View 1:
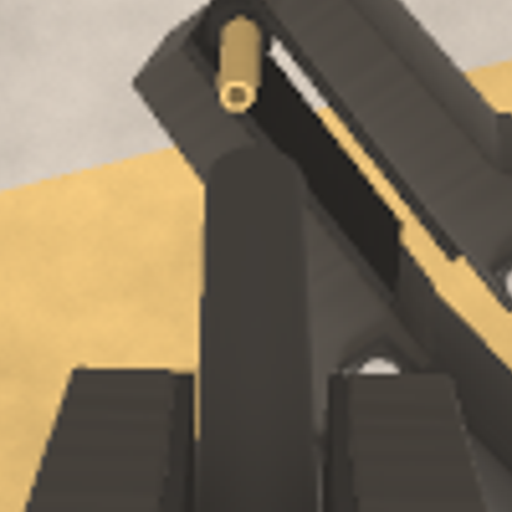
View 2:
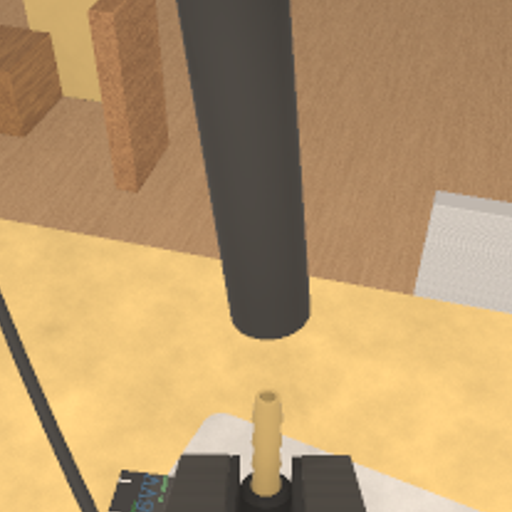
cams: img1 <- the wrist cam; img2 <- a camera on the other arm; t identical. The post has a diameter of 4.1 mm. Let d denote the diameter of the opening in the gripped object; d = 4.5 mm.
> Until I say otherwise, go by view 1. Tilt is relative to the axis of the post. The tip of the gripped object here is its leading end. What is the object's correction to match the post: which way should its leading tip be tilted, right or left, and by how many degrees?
Right, 2 degrees
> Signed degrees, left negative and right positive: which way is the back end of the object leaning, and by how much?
+2°
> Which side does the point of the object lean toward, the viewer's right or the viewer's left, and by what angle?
The viewer's left, 2°
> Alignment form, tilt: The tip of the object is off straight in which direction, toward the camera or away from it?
The tip is off straight by 11° toward the camera.
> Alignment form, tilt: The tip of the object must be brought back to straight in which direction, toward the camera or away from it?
The tip must be brought back 11° away from the camera.
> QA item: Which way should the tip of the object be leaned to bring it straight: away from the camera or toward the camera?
The tip should be leaned 11° away from the camera.
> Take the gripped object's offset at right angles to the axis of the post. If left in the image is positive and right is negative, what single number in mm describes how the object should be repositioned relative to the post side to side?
+2 mm
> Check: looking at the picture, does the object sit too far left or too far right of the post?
Too far right
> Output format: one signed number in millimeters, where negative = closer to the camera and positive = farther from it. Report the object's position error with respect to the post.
2
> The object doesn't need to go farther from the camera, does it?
No, it doesn't.
